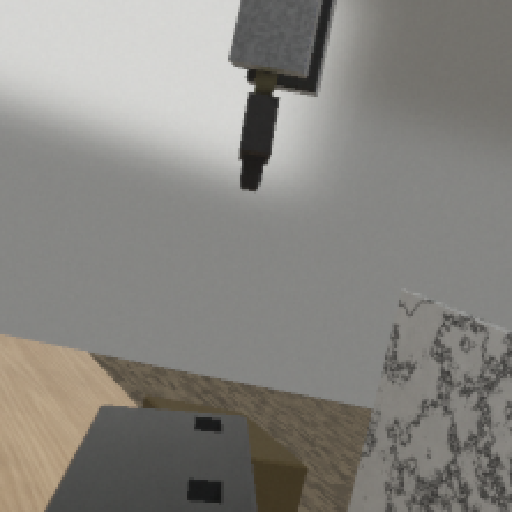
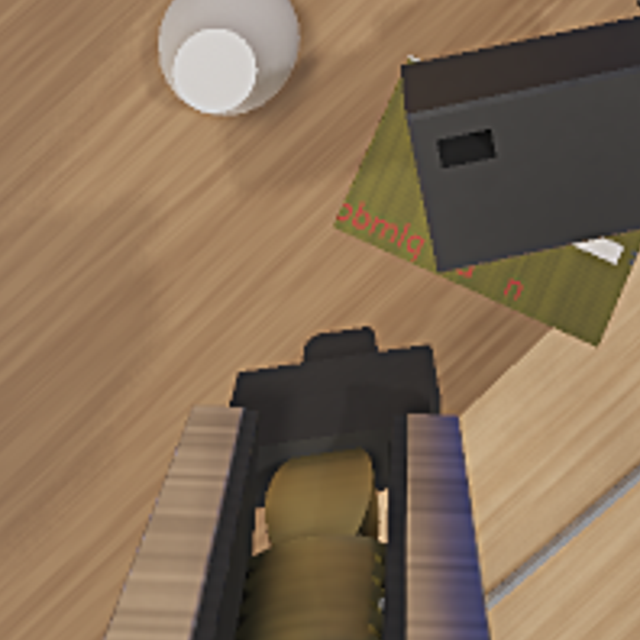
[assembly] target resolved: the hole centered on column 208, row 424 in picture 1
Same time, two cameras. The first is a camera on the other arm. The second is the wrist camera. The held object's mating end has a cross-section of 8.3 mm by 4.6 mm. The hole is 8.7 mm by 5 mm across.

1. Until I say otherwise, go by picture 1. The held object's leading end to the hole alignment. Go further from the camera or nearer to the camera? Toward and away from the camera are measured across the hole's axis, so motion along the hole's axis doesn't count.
Nearer
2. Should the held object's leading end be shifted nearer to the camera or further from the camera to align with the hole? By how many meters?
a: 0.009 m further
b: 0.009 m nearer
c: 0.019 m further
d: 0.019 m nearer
d
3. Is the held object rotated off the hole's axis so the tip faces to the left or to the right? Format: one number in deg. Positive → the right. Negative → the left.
-5
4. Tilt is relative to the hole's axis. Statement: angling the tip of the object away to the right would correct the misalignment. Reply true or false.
true
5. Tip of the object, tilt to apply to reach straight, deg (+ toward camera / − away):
-4°
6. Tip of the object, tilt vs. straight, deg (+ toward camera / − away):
4°
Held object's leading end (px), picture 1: (248, 189)
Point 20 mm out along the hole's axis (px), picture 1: (217, 306)
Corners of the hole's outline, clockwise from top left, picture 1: (195, 416), (221, 418), (222, 432), (193, 430)
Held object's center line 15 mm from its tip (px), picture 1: (259, 120)
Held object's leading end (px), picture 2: (344, 343)
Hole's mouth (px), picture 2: (466, 148)
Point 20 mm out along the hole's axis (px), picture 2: (481, 231)
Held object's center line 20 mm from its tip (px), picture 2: (327, 476)
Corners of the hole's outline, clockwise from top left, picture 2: (436, 140), (491, 128), (496, 157), (442, 168)
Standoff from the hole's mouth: 0.041 m
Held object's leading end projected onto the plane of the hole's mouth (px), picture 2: (344, 145)
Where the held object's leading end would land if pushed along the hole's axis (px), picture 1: (233, 400)
